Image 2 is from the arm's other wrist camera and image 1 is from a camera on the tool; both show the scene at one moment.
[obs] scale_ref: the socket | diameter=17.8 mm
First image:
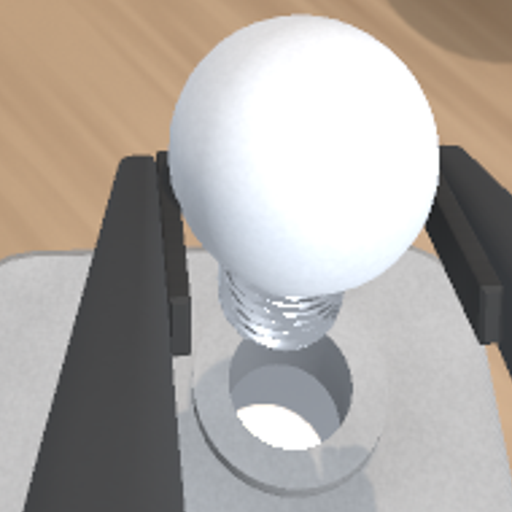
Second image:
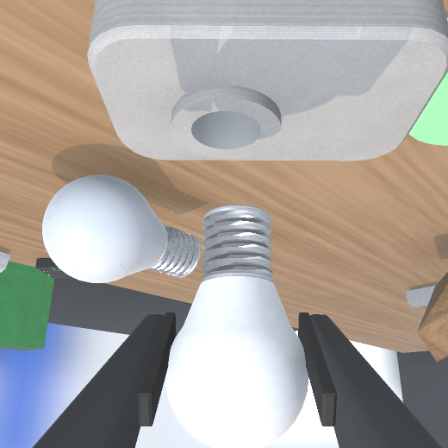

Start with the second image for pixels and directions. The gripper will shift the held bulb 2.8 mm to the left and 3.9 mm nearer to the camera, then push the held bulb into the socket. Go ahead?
Yes. It's already straight, so go ahead.
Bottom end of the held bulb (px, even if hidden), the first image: (279,290)
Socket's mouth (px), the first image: (290,382)
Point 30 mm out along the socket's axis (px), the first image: (308,292)
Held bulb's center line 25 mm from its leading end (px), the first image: (294,198)
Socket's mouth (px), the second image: (226,131)
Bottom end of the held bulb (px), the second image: (237,217)
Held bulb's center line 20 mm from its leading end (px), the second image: (237,298)
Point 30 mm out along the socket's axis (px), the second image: (225,243)
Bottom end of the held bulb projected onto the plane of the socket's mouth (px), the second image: (237,139)
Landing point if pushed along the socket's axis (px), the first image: (268,354)
